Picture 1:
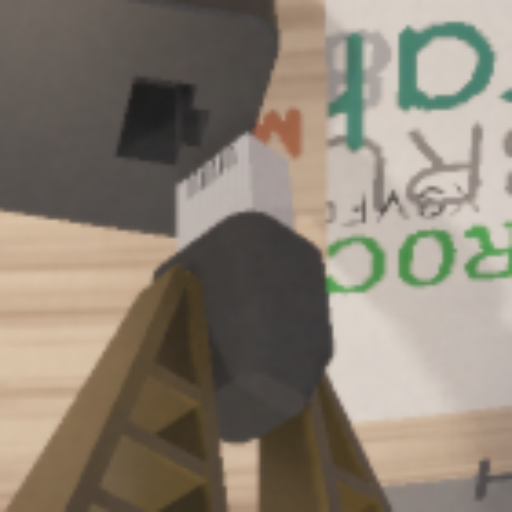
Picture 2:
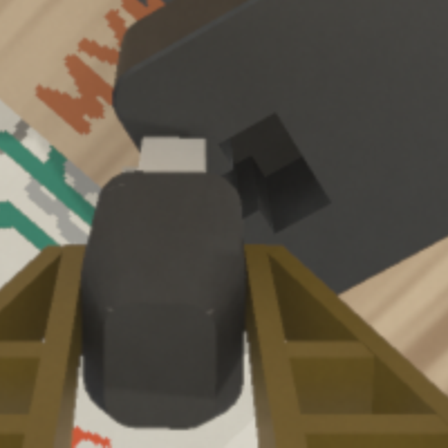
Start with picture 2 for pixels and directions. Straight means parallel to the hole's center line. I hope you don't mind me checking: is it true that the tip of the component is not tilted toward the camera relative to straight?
Yes

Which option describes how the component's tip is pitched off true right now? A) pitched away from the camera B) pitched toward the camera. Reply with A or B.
A

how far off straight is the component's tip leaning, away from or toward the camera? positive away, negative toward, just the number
+2°

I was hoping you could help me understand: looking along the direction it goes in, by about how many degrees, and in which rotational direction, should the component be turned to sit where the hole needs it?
31° counterclockwise

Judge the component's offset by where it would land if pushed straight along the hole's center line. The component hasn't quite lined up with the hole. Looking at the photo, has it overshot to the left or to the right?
It has overshot to the left.

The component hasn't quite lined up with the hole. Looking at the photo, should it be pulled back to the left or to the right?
It should be pulled back to the right.

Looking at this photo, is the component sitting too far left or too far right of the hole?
It's sitting too far left.
